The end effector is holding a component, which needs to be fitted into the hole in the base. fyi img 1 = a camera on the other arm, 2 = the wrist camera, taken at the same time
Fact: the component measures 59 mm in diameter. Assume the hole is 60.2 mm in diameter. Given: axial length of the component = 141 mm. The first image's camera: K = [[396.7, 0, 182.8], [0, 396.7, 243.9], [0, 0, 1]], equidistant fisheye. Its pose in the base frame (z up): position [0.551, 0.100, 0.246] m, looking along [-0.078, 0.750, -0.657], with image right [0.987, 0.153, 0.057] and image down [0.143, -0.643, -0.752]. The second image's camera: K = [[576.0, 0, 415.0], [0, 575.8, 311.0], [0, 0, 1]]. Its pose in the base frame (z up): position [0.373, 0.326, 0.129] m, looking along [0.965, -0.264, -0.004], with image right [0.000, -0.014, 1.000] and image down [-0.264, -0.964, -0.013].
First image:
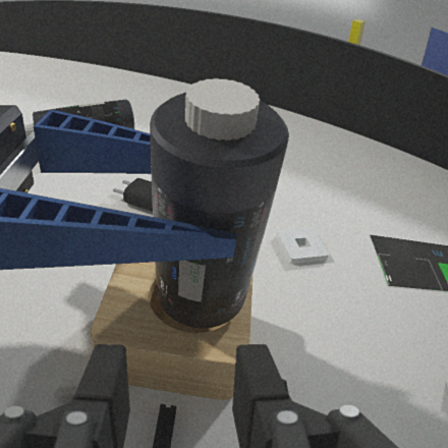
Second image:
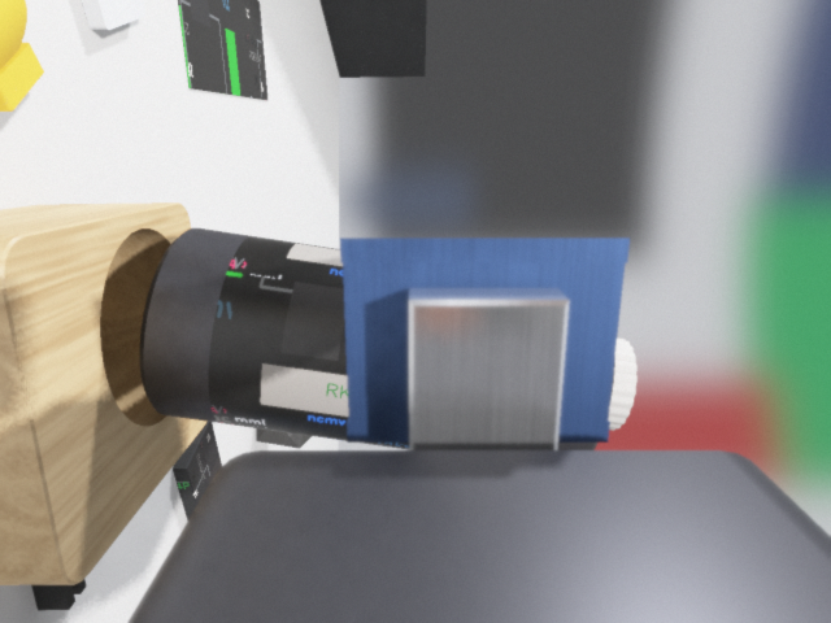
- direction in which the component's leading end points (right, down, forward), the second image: [-0.99, -0.15, -0.04]
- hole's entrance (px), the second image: (153, 326)
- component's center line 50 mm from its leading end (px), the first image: (207, 240)
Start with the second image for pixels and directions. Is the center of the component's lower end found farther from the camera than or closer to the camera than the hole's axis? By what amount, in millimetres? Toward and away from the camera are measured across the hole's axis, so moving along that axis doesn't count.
farther, 4 mm
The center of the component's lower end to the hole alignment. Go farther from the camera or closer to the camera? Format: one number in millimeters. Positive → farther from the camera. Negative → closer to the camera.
-4
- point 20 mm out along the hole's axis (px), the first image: (196, 275)
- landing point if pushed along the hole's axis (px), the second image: (159, 320)
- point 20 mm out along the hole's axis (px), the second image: (218, 326)
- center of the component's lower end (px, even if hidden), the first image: (201, 289)
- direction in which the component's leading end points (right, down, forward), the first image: [-0.03, 0.63, 0.77]
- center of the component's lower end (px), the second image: (180, 320)
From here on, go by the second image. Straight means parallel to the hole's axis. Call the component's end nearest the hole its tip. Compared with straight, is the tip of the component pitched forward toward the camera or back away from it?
The tip is pitched forward toward the camera.
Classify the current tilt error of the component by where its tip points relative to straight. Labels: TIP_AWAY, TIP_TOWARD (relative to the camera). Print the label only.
TIP_TOWARD
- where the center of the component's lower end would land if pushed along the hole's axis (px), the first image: (200, 296)
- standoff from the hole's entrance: 6 mm
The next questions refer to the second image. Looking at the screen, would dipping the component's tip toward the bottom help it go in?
Yes
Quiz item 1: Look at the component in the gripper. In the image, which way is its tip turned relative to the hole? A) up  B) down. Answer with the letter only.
A
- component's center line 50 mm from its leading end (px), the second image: (338, 343)
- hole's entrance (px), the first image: (193, 296)
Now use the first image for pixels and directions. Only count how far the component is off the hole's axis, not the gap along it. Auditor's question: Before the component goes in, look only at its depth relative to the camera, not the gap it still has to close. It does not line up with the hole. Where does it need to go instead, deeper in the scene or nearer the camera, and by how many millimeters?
Nearer the camera, 1 mm
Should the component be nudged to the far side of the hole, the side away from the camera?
No
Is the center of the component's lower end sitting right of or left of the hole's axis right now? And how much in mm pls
right, 4 mm
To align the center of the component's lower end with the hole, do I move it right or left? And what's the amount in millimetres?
left, 4 mm
